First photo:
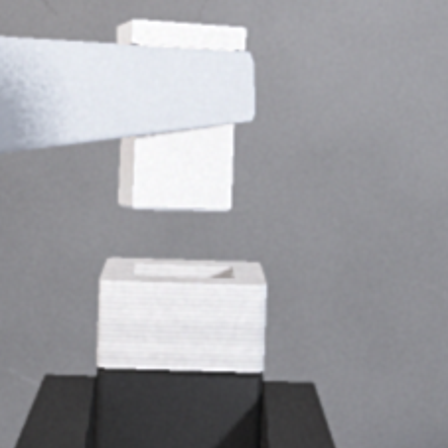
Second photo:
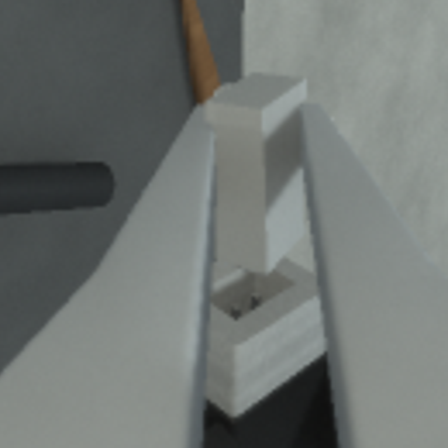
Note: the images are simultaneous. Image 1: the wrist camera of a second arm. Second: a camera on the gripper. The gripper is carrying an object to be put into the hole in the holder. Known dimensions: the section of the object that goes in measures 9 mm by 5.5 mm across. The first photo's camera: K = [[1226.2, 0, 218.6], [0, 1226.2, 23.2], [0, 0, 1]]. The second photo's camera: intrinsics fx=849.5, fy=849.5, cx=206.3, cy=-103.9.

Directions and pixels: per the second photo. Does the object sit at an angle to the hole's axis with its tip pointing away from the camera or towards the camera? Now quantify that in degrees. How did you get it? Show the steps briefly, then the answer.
If it were straight, the object would be seen about 59° from end-on
It's seen about 63° from end-on
Its back end leans 63 - 59 = 4° away from the camera, so its tip points towards the camera
So: towards, 4 degrees
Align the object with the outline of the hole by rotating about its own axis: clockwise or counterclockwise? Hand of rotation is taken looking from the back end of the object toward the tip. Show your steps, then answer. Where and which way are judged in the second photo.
Across its tip, its midline runs from (237, 244) to (286, 255)
Matched to the hole, that would run from (241, 241) to (282, 259)
So it's rolled about 17° counterclockwise
So: clockwise
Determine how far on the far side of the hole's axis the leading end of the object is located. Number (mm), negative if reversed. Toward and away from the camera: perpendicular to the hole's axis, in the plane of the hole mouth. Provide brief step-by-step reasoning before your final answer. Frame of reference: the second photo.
The second photo: tip at (261, 249), hole at (246, 288)
The first photo: tip at (173, 209), hole at (183, 270)
Let g be the gap along the axis, d the offset away from the second photo's camera, and s the offset to the right in the second photo
s ≈ 1.3 mm
In the second photo it looks 3.6 mm out along the axis: 0.83 g + 0.55 d = 3.6
In the first photo it looks -1.1 mm across the axis (right is positive): 0.76 d + 0.65 s = -1.1
Solving: g = 6.0 mm, d = -2.6 mm
So: -2.6
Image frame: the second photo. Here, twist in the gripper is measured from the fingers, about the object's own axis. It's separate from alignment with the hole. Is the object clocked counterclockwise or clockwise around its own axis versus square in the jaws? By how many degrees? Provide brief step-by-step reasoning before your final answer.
Across its tip, its midline runs from (237, 244) to (286, 255)
Square in the fingers, that would run from (234, 250) to (289, 249)
So it's rolled about 26° clockwise
So: clockwise, 26 degrees
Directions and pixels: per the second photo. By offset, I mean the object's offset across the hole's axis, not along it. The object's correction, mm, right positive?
-1.3 mm
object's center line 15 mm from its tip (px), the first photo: (180, 44)
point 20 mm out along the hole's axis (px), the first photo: (191, 55)
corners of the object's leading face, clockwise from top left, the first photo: (118, 206), (211, 208), (230, 211), (132, 209)
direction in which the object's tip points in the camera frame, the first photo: [-0.04, 0.99, -0.12]
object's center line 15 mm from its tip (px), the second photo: (257, 104)
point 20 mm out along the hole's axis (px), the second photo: (255, 107)
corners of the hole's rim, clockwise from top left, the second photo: (195, 293), (256, 259), (296, 283), (236, 320)
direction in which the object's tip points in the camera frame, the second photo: [0.03, 1.00, 0.08]
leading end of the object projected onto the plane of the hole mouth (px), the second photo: (258, 304)
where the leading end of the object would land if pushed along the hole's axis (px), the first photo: (171, 276)
